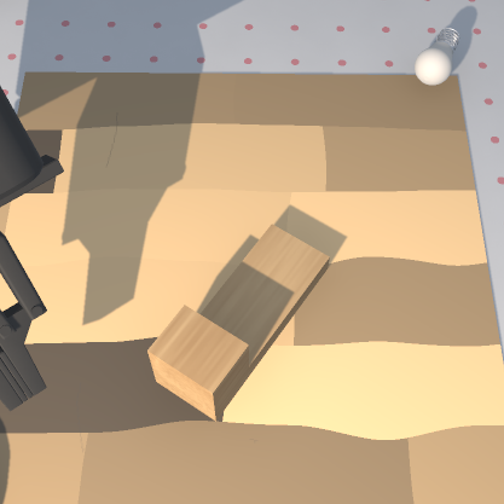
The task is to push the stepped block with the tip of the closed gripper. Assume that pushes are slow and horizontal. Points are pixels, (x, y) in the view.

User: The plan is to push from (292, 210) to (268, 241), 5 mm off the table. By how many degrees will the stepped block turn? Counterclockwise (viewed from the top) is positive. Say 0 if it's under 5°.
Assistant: 0
